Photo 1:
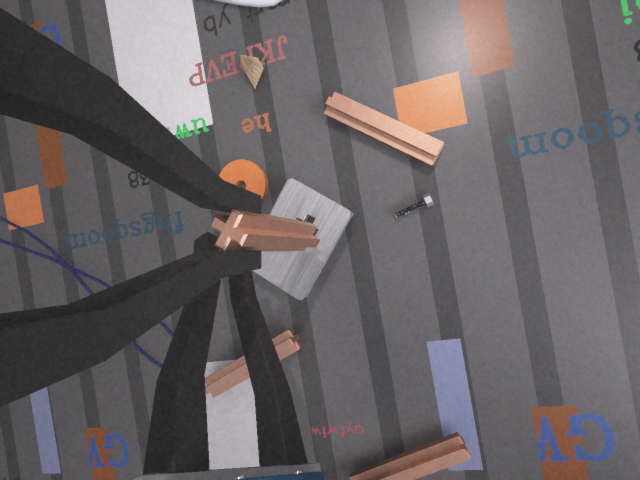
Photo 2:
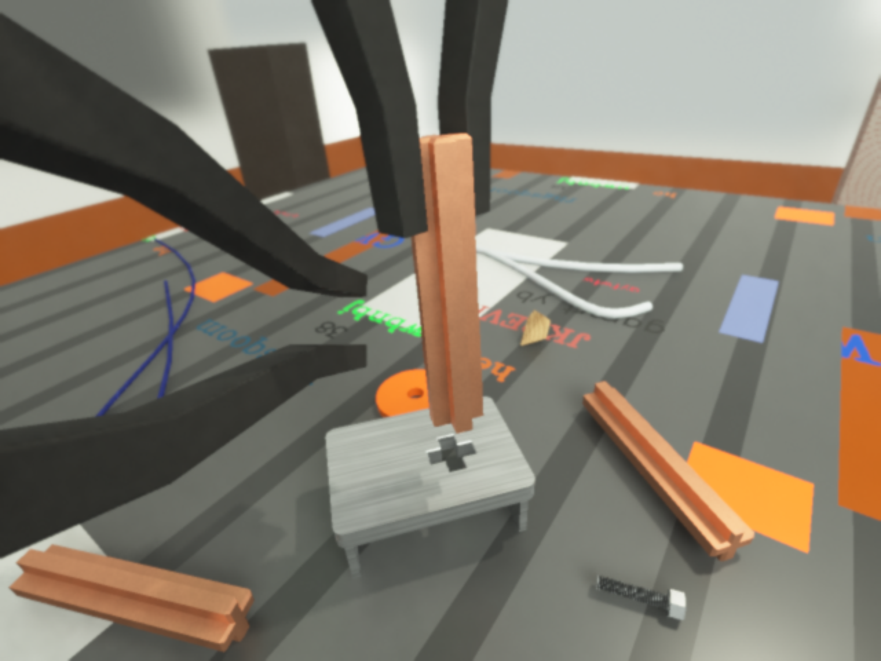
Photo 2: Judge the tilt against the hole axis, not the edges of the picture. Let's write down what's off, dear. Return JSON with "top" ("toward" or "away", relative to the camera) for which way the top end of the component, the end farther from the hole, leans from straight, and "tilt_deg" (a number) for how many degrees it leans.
{"top": "away", "tilt_deg": 6}

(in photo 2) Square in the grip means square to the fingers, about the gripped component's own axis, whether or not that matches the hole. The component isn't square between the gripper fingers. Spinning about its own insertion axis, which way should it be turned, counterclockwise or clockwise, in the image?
counterclockwise

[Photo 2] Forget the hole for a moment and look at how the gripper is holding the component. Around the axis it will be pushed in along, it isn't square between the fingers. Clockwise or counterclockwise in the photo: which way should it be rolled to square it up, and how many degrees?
counterclockwise, 29 degrees

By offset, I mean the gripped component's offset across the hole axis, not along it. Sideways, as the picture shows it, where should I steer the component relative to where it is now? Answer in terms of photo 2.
Further left

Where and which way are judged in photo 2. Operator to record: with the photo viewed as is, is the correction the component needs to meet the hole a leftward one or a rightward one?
Leftward

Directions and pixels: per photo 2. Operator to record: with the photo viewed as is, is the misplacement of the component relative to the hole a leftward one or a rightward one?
Rightward

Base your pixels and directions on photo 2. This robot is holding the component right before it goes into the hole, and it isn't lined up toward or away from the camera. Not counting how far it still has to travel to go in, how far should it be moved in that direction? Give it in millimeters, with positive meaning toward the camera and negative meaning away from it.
-11.3 mm
